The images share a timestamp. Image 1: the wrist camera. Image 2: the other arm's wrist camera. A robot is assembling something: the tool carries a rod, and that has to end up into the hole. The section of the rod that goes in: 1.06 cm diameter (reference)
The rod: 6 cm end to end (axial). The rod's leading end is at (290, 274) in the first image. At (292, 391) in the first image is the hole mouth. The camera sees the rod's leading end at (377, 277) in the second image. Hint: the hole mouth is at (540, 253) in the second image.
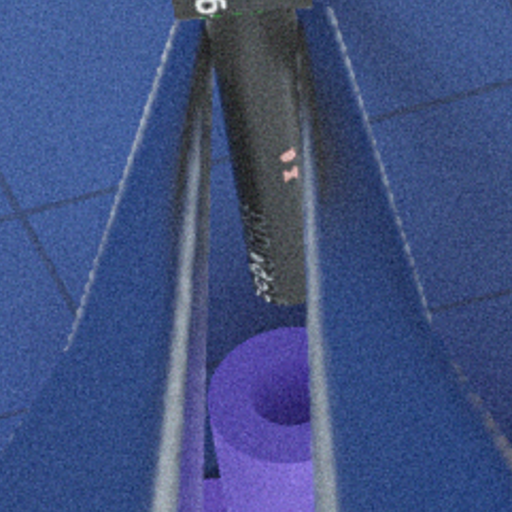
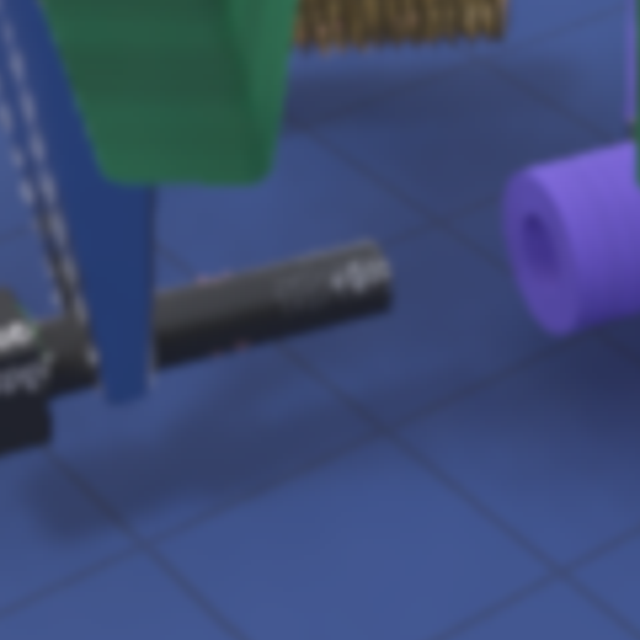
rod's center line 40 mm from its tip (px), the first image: (254, 37)
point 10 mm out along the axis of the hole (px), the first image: (285, 342)
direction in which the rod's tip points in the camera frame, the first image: [0.12, 0.84, 0.52]
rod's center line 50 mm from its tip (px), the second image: (24, 365)
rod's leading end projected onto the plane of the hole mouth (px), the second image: (533, 235)
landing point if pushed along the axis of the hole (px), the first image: (308, 400)
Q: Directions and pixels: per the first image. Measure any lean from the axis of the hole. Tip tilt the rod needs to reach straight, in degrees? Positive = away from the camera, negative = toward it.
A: -1.5°
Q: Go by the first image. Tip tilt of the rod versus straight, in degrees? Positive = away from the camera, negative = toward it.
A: +1.5°
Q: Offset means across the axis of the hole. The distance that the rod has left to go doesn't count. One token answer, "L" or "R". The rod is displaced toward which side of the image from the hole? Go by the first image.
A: R
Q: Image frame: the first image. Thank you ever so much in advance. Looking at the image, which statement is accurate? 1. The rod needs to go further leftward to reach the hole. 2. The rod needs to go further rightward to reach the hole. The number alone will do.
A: 1
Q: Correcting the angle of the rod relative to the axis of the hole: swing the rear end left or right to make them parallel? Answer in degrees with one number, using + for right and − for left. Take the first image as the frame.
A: 0.6
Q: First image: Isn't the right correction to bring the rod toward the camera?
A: No
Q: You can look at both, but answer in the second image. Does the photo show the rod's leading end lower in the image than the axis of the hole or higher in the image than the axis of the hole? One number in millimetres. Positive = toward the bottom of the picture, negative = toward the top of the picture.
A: -2.8
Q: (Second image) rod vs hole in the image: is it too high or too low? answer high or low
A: high
